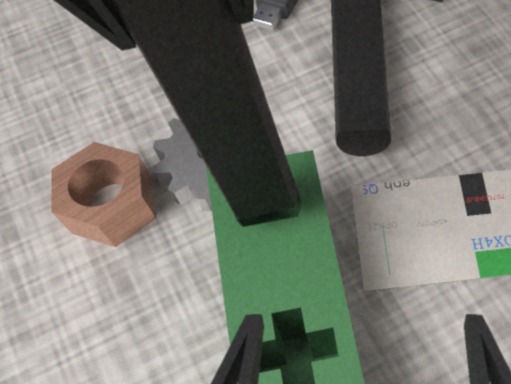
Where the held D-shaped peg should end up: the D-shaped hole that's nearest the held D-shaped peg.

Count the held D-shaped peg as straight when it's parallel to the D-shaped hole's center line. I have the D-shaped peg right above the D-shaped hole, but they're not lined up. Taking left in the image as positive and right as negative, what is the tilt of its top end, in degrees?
4°

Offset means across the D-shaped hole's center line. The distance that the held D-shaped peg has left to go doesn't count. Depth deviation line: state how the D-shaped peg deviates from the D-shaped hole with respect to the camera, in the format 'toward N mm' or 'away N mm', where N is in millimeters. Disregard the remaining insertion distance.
toward 3.7 mm
